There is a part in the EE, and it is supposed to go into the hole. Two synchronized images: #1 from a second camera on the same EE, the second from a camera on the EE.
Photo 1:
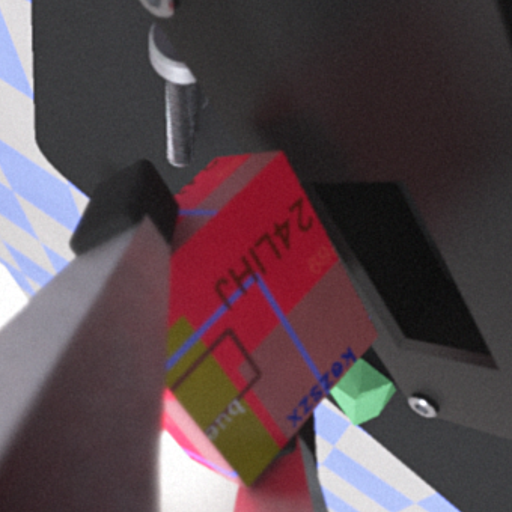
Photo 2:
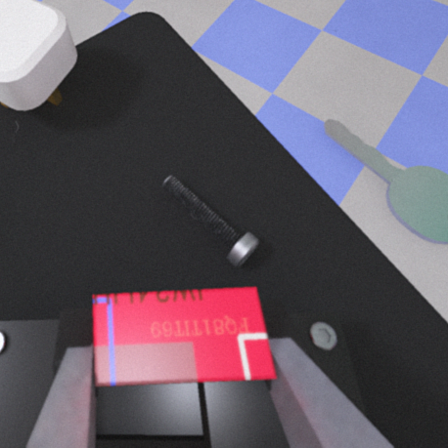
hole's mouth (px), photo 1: [400, 280]
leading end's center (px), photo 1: [301, 247]
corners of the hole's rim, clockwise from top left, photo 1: [305, 190], [399, 189], [489, 363], [401, 344]
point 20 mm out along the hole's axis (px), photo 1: [330, 377]
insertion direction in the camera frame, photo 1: [0.59, -0.78, 0.24]
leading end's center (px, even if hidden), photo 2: [168, 346]
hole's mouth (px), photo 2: [127, 395]
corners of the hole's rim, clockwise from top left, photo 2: [60, 355], [194, 352], [204, 441], [57, 440]
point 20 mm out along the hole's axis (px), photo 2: [118, 397]
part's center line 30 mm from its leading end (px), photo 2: [178, 335]
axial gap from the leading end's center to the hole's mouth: 5 mm
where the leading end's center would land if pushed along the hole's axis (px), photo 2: [168, 348]
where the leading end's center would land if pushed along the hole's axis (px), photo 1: [320, 223]
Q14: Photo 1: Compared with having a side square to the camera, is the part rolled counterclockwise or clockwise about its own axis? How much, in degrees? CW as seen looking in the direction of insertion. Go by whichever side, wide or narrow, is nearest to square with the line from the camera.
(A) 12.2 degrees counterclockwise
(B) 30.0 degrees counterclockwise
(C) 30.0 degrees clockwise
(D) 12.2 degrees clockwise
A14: C
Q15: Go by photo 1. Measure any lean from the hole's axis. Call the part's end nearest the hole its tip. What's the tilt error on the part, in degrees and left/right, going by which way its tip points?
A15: 5.0° right
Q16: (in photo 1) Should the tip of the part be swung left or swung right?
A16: It should be swung left.
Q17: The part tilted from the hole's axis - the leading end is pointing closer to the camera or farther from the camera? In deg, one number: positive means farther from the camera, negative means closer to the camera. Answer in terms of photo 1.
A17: 3.4
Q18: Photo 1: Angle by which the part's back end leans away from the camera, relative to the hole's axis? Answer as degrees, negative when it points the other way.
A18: -3.4
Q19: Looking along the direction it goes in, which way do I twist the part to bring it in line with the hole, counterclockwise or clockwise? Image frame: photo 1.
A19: Twist it 1.6° clockwise.
